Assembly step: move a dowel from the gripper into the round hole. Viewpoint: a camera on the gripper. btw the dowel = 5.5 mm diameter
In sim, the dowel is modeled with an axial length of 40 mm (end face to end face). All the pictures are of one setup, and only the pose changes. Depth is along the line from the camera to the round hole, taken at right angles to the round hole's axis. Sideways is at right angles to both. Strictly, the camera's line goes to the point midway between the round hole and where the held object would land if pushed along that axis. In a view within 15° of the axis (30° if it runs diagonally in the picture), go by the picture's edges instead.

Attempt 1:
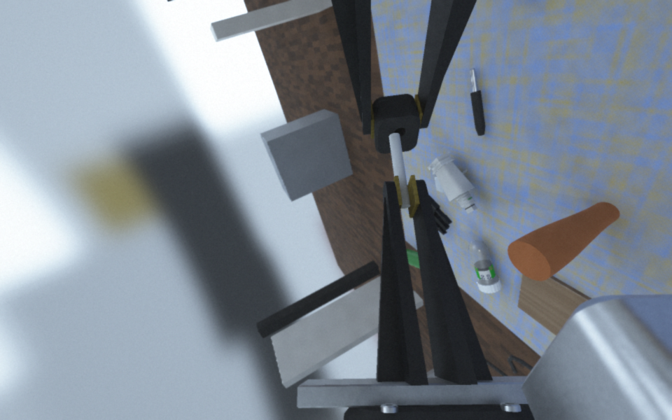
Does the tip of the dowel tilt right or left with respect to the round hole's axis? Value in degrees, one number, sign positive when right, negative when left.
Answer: +2

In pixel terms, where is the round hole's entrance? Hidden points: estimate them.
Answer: (400, 132)

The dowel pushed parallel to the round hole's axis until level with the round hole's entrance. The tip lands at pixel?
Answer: (393, 133)

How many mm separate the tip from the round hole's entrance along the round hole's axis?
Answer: 1.7 mm

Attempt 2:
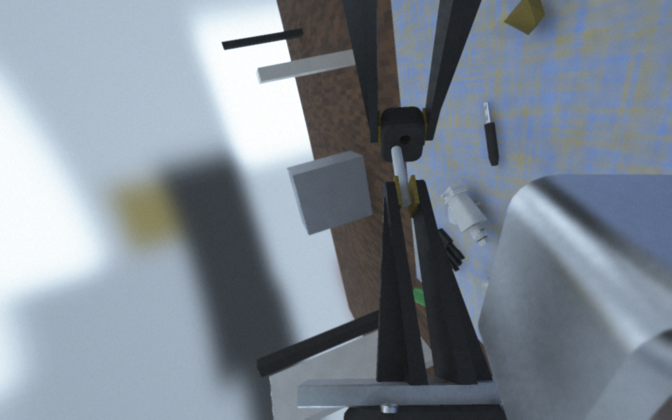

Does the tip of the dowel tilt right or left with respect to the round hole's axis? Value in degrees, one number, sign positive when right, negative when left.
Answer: -3

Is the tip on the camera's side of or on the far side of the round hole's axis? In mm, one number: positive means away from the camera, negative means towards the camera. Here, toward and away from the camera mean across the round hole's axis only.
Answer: +4.2

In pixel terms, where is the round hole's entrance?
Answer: (405, 140)

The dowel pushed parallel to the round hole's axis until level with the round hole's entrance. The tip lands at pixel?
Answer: (396, 147)

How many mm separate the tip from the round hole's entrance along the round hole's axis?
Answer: 2.0 mm

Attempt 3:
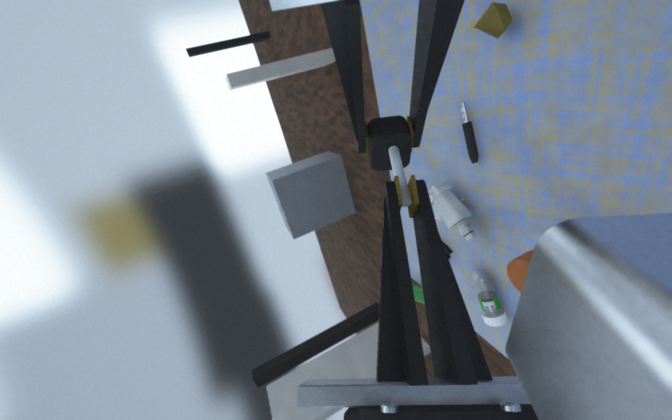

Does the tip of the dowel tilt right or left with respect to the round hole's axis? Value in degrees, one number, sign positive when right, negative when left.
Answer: 0

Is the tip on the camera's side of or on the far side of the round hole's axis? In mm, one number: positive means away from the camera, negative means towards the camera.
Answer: 0.0

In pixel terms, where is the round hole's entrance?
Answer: (393, 149)

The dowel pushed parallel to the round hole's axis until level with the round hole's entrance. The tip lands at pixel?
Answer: (393, 149)

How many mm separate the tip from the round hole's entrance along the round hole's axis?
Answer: 0.2 mm

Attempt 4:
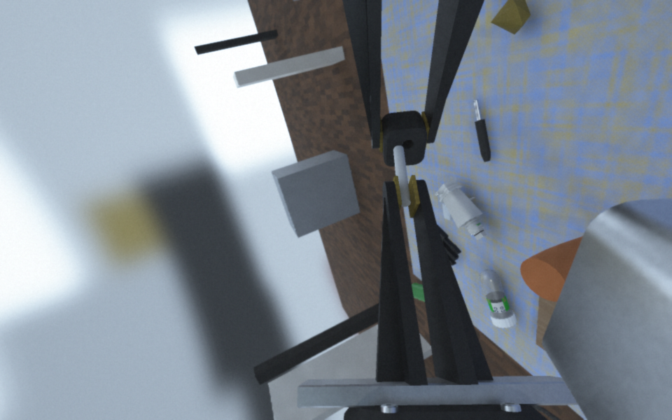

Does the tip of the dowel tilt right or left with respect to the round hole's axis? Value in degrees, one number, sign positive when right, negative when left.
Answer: +3

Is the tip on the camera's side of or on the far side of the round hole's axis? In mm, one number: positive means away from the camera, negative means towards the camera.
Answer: +0.7

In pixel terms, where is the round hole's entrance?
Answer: (408, 144)

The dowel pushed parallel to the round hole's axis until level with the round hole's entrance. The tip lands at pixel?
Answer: (398, 148)

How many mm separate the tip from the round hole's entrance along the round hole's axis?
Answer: 0.9 mm

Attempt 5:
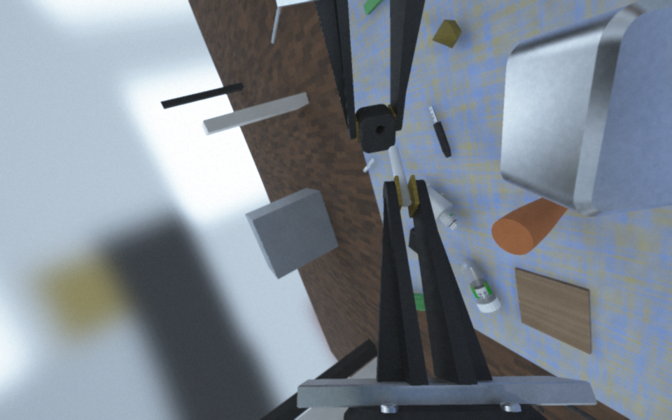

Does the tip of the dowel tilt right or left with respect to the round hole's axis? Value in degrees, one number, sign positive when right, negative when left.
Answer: +10

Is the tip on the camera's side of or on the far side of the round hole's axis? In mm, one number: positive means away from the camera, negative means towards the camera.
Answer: -1.5

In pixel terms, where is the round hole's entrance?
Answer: (380, 130)

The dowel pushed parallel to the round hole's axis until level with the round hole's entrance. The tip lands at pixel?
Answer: (380, 127)

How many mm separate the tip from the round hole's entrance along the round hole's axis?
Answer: 28.7 mm

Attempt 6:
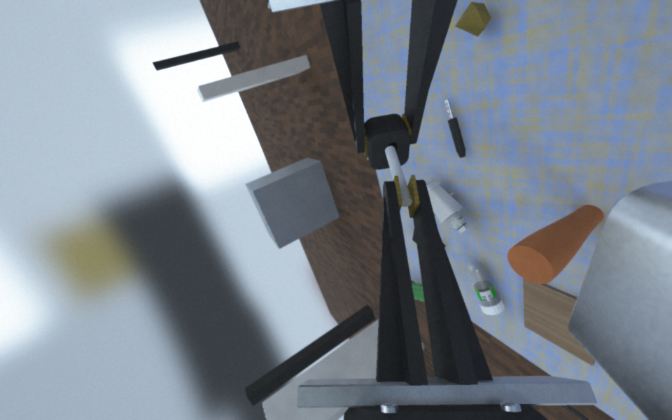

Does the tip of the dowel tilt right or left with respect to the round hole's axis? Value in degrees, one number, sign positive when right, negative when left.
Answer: +3

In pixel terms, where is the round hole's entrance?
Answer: (392, 147)

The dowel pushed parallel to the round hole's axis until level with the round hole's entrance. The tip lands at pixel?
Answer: (389, 147)

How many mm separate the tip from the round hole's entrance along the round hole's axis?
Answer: 2.0 mm

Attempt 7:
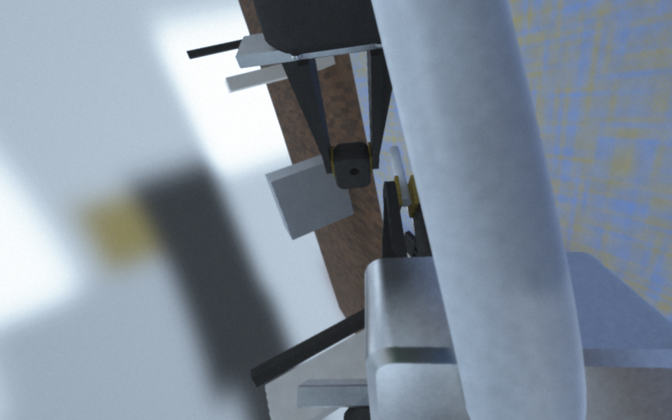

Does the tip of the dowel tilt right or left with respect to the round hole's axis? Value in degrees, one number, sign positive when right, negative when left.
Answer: 0

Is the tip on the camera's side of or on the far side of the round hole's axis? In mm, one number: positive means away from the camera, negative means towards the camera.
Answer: -18.5

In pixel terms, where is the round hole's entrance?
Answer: (354, 172)

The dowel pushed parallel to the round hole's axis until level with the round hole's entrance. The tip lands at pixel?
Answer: (392, 141)

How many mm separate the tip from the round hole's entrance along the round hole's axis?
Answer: 8.0 mm

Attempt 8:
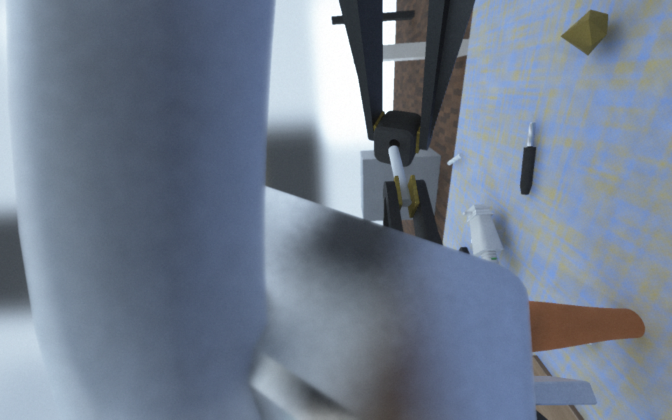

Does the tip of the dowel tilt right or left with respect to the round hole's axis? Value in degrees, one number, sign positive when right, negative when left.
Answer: -25

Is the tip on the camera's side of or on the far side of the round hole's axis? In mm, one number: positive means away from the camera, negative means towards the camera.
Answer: +1.3

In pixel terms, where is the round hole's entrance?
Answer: (394, 144)

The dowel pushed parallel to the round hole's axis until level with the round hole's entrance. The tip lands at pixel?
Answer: (395, 146)

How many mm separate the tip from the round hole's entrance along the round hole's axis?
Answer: 3.0 mm
